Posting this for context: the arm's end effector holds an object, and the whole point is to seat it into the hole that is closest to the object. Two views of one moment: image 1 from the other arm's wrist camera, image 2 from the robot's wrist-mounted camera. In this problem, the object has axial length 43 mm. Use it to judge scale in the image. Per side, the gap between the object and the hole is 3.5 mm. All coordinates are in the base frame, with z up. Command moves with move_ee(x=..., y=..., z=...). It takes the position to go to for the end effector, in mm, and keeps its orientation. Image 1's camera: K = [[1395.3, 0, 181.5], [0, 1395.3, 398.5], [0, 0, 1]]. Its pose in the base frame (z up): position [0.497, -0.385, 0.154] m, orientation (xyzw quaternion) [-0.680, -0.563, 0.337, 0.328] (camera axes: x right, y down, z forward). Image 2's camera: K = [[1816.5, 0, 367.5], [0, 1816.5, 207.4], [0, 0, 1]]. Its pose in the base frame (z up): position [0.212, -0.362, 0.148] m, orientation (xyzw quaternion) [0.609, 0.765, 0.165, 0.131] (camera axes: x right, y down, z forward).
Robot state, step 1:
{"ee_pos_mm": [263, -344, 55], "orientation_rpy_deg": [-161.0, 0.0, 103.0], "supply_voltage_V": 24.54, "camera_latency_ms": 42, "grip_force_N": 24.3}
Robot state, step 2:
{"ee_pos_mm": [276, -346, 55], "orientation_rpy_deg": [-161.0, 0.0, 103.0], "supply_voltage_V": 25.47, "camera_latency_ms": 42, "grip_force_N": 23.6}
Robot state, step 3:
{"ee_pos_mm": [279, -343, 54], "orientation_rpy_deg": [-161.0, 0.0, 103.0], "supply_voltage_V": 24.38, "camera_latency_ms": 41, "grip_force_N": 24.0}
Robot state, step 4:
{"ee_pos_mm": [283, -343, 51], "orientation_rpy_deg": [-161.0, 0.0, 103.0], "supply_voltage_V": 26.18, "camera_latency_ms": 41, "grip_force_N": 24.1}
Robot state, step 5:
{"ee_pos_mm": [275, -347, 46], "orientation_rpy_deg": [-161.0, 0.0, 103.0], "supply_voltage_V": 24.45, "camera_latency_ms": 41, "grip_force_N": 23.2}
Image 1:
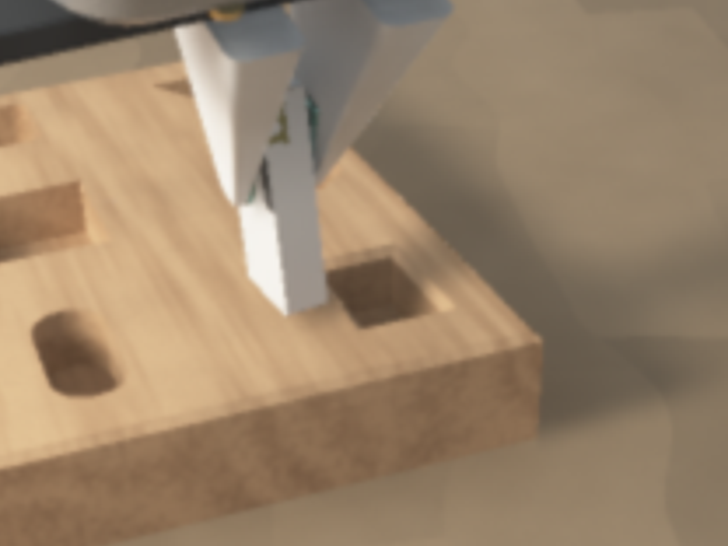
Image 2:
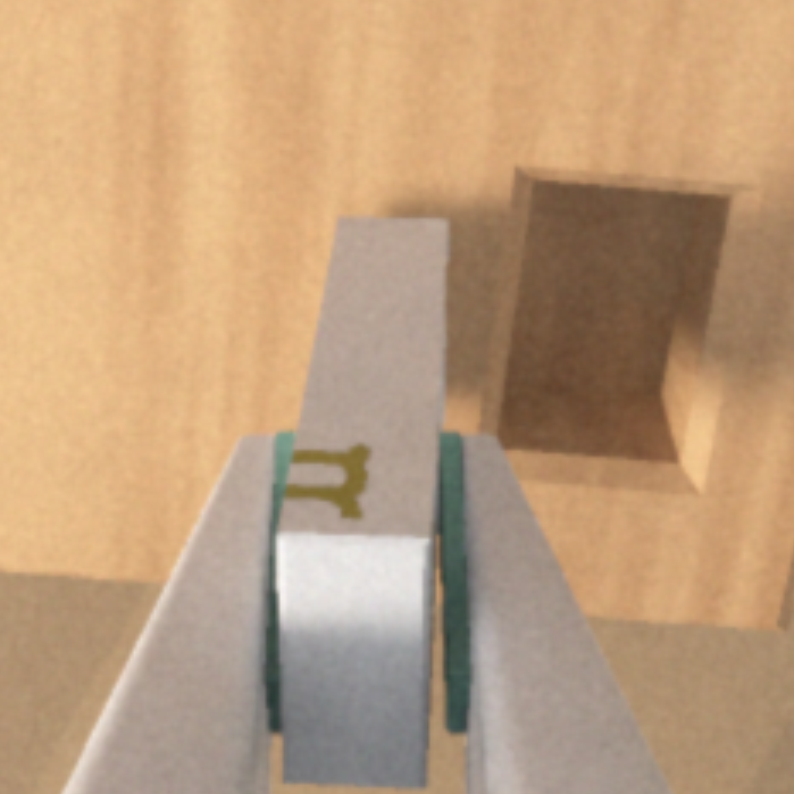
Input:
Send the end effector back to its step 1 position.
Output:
move_ee(x=263, y=-344, z=55)
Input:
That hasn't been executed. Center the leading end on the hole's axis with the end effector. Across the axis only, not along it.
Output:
move_ee(x=274, y=-330, z=46)
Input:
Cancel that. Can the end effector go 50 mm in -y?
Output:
move_ee(x=275, y=-397, z=46)
